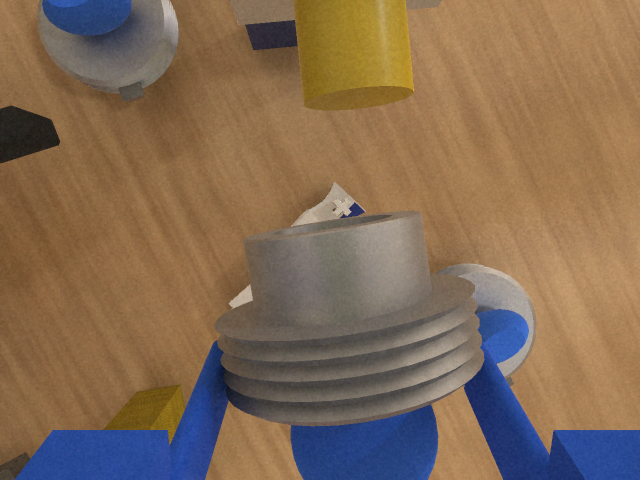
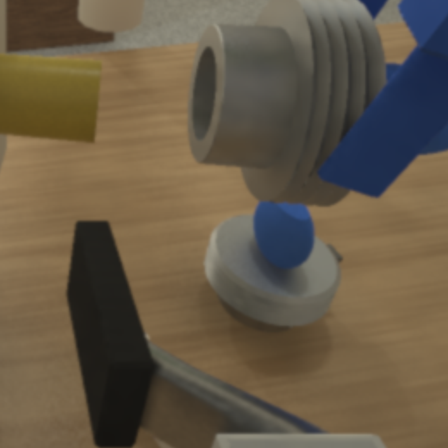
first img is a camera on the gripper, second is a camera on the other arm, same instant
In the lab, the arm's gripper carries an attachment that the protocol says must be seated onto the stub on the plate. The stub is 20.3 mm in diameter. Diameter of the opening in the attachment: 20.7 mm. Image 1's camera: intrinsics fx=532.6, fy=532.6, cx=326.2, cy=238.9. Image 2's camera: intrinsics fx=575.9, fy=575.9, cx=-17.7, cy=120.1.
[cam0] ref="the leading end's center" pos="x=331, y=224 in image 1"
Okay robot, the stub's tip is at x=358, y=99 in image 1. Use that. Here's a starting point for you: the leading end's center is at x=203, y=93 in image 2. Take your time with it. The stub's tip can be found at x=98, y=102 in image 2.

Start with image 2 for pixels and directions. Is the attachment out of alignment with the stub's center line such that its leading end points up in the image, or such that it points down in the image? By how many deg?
down, 1°

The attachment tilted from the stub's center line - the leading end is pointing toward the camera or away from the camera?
toward
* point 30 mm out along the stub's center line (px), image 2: x=228, y=112
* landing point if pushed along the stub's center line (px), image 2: x=99, y=85
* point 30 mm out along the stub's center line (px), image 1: x=374, y=259
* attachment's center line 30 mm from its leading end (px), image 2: x=351, y=103
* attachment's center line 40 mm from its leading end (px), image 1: x=365, y=447
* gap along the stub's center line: 22 mm

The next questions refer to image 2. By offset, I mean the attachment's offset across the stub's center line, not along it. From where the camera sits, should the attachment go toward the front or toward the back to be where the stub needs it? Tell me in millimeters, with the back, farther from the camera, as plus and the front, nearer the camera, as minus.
+11 mm
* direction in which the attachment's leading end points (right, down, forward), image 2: [-0.99, -0.08, 0.14]
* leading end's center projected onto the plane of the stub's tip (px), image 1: x=318, y=93
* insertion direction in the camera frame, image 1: [-0.10, -0.99, -0.07]
